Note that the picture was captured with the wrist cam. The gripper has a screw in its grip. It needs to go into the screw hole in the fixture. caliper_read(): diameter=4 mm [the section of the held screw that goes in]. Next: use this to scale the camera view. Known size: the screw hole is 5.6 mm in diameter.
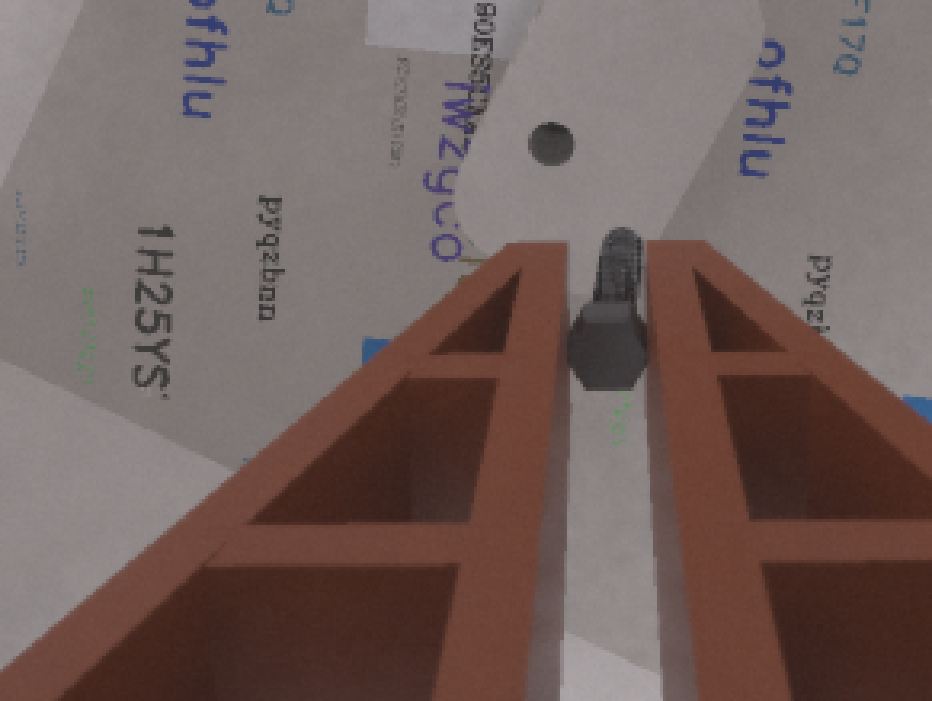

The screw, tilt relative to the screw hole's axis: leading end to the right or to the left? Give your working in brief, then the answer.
Leading end at (622, 246)
20 mm back along its center line: (610, 331)
If it were straight, that would be at (620, 331)
The difference has a component of 10.0 px to the left
At about 12.39 px/mm, that's 10.0 / 12.39 = 0.8 mm
Its back end leans asin(0.8 / 20) = 2° that way, so its leading end points to the right
Answer: Right

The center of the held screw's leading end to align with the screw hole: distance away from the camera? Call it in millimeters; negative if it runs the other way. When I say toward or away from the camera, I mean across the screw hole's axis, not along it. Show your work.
Leading end at (622, 246), screw hole at (551, 144)
Gap along the axis ≈ 35.5 mm
Pushed straight in, it lands at (624, 143)
Its miss has a component of 9.3 px nearer to the camera
Scale that way ≈ 8.1 px/mm
Offset = 9.3 / 8.1 = 1.1 mm
Answer: 1.1

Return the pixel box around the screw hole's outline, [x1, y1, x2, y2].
[528, 122, 574, 166]

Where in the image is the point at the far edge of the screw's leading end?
(620, 265)

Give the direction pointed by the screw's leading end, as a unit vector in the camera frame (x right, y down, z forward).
[0.07, -0.21, 0.98]
